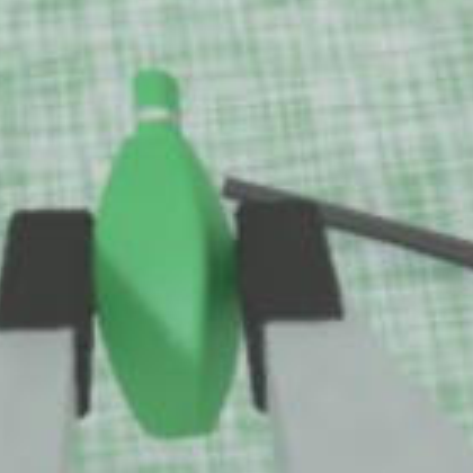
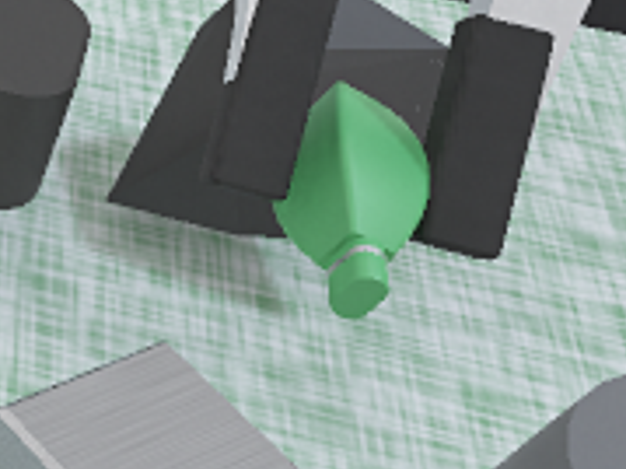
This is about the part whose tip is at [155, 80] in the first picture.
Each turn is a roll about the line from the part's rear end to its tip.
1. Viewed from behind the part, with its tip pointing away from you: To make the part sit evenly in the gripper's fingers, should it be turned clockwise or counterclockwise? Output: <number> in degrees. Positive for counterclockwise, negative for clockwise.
-18
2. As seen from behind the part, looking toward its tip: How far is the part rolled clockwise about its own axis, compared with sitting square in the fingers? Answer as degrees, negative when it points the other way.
-18
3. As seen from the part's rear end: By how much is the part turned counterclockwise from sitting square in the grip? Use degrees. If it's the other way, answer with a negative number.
18
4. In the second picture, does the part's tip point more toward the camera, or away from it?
Toward
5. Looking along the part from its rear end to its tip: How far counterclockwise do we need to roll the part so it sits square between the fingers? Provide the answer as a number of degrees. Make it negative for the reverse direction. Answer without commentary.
-18
